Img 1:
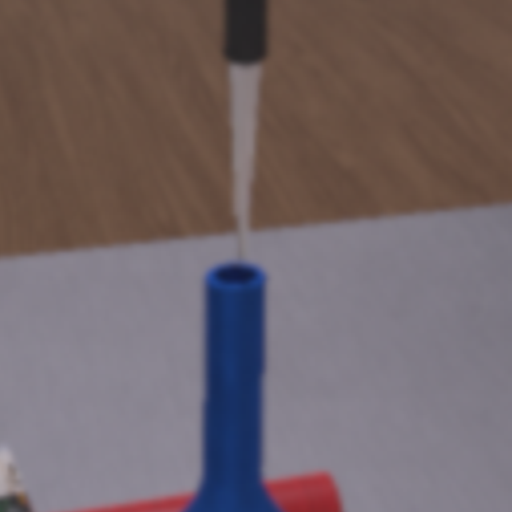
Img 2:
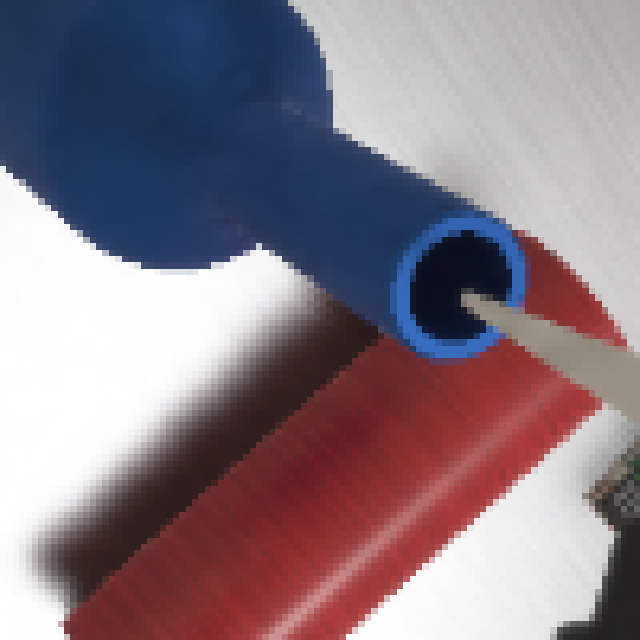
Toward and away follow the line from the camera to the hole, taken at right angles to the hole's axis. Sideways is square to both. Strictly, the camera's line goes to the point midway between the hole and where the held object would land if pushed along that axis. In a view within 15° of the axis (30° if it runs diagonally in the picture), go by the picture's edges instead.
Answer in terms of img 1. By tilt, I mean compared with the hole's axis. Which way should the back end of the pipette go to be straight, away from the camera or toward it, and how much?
Away from the camera, 3 degrees.
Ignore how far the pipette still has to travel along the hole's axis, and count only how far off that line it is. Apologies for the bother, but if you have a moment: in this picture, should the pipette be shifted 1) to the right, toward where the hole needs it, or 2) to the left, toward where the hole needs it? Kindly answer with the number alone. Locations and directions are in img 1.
2
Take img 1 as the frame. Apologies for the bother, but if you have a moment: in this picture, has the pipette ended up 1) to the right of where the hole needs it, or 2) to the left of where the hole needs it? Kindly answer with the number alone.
1
